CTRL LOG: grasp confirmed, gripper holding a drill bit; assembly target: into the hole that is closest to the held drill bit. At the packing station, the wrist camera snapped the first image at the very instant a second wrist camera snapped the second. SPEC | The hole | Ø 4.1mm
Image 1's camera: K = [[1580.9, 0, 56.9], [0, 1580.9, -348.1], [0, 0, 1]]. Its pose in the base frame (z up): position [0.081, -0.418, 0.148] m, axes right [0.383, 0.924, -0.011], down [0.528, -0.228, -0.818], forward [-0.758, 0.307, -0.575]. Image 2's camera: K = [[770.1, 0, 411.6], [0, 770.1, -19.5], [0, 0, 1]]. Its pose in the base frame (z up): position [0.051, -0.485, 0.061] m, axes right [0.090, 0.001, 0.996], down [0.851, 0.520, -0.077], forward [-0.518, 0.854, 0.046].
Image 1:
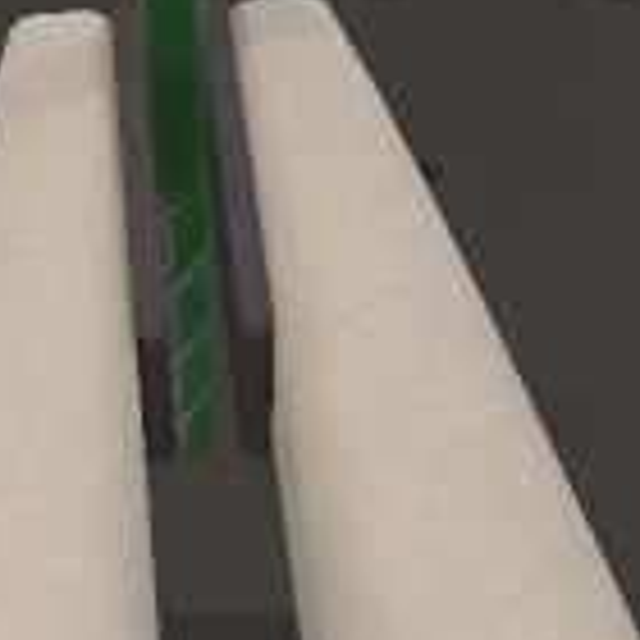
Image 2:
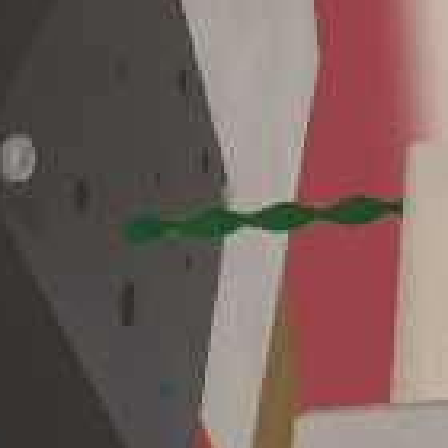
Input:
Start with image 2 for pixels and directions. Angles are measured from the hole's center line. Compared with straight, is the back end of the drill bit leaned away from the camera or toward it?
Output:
Toward the camera
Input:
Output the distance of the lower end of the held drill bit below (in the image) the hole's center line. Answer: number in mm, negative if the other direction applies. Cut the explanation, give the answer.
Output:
4.8
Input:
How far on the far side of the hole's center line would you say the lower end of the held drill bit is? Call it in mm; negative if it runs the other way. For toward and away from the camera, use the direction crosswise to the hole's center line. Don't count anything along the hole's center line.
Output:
-3.3
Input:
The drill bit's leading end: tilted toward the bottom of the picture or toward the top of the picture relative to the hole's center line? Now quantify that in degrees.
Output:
0°
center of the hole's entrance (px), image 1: (177, 420)
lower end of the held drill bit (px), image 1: (190, 442)
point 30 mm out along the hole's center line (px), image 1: (190, 197)
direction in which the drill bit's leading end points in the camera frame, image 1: [0.07, 0.78, 0.62]
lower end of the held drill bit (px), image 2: (128, 230)
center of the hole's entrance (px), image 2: (81, 196)
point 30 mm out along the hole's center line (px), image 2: (309, 175)
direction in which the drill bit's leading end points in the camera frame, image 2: [-0.99, 0.10, 0.03]
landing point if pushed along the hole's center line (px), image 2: (70, 235)
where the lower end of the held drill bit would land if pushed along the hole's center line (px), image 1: (187, 490)
